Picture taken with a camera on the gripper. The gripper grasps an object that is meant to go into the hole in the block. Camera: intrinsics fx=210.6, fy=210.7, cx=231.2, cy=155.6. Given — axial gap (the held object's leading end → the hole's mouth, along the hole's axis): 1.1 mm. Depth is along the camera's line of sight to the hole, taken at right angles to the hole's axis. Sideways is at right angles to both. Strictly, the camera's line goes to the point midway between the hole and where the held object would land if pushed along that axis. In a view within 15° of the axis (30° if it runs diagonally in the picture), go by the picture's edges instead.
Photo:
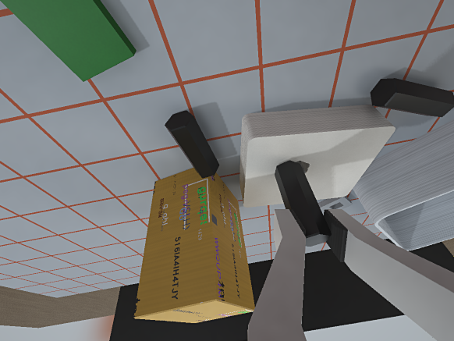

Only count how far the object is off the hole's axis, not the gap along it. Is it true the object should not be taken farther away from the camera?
No

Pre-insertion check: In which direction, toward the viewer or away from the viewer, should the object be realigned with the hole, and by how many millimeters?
Away from the viewer, 7.3 mm

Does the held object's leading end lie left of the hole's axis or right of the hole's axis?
Left

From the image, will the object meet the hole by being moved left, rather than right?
No
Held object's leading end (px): (286, 168)
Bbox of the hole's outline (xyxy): [283, 161, 309, 177]
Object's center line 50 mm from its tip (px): (314, 239)
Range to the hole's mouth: 15.9 cm
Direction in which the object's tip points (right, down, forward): [-0.12, -0.73, 0.68]
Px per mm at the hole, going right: 1.4
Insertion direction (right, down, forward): [-0.12, -0.73, 0.68]
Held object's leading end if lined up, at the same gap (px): (296, 171)
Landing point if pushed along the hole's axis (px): (286, 167)
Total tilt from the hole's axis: 0.0 degrees
